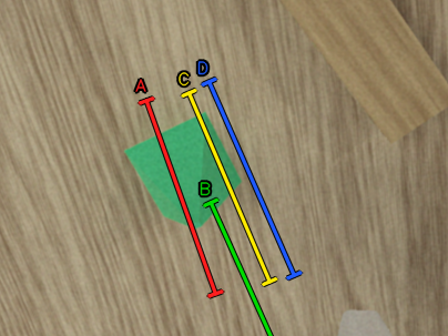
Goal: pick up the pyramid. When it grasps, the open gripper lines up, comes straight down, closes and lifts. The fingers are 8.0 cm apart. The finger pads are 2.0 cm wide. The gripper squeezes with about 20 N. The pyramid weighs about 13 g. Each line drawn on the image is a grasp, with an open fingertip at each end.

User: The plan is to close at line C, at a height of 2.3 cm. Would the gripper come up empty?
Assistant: No
